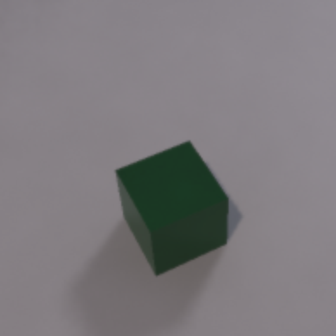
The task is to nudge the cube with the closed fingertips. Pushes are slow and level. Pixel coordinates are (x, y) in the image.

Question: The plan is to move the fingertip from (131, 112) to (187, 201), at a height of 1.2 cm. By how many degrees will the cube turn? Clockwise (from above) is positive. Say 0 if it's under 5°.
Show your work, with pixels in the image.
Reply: In the image, it goes mostly down.
The center of mass is at (172, 208).
The push's line passes right of the center of mass.
Pushing down, right of the center of mass, turns it clockwise.
Answer: 39
